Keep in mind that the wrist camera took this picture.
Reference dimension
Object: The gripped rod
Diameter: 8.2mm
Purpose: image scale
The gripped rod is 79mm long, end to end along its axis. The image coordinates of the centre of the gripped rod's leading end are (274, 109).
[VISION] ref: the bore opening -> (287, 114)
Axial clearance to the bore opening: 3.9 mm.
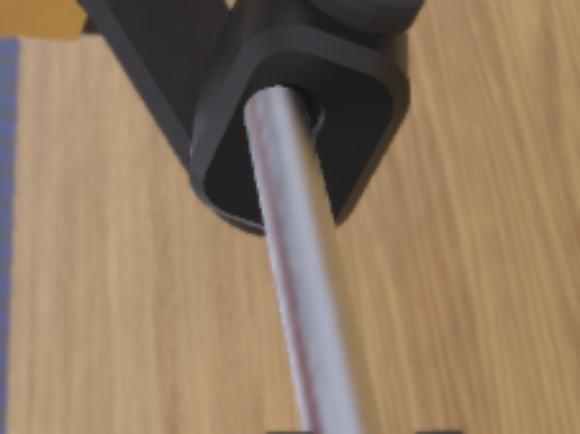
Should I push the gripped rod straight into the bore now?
Not yet. Swing the gripped rod's back end 9.7 degrees to the left and 2.6 degrees toward the viewer, pivoting on its tip. Move the gripped rod 1.7 mm to the right and 3.2 mm away from the viewer. Then guide it straight in.

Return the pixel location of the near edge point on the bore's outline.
(289, 86)

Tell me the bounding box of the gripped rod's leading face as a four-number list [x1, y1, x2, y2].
[246, 87, 302, 131]

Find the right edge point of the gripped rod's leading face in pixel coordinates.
(302, 108)

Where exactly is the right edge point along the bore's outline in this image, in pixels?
(320, 116)

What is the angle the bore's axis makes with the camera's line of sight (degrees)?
34.6 degrees

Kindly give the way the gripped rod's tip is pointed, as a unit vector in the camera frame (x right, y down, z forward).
[-0.15, -0.66, 0.74]

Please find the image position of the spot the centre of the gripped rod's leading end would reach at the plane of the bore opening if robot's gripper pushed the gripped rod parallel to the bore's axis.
(275, 93)

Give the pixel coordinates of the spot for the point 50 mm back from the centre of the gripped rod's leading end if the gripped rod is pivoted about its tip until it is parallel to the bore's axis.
(256, 380)

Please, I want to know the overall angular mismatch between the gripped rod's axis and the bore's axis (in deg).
10.0 degrees
